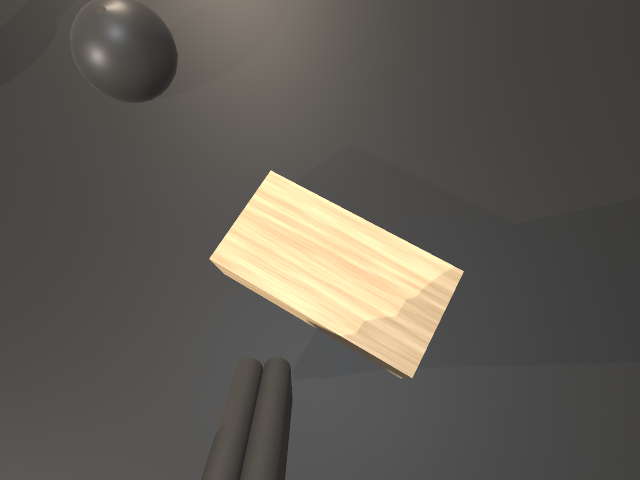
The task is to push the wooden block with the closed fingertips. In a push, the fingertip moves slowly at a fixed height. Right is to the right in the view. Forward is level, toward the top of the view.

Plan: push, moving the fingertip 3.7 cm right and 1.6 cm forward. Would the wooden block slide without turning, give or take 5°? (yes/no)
no

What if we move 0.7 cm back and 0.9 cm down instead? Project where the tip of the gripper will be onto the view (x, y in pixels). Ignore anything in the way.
(268, 409)

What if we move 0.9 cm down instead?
(269, 385)
